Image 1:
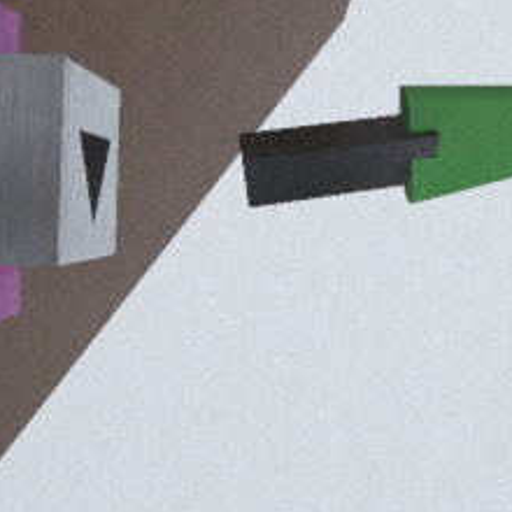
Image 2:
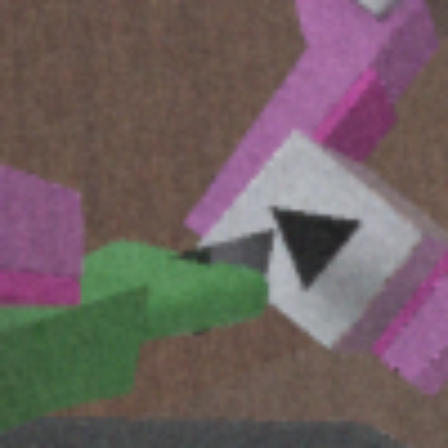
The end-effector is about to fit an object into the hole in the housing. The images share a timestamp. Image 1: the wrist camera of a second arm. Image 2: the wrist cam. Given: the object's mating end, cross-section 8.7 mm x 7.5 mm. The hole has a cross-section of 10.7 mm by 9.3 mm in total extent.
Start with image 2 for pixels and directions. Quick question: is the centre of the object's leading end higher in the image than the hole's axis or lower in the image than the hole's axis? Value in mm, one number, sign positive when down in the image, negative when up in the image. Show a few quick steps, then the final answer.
Tip at [244, 261], hole at [312, 240]
Gap along the axis ≈ 14.1 mm
Pushed straight in, it lands at [288, 271]
Its miss has a component of 36.4 px down in the image
Scale that way ≈ 8.71 px/mm
Offset = 36.4 / 8.71 = 4.2 mm
Answer: 4.2

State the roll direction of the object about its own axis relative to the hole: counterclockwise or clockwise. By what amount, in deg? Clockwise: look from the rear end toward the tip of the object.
counterclockwise, 26°

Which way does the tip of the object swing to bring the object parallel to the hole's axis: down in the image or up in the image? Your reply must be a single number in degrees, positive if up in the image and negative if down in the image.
-9

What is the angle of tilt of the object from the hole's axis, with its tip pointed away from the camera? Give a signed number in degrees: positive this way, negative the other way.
6

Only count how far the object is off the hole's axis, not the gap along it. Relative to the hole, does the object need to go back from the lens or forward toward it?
Forward toward the lens, 1.7 mm.

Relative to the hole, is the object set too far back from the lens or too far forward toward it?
Too far back from the lens, 1.7 mm.
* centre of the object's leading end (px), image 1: [243, 167]
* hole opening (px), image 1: [95, 165]
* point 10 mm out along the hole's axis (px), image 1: [197, 166]
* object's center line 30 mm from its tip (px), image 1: [496, 134]
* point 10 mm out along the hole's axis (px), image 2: [284, 231]
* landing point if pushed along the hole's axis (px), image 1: [107, 166]
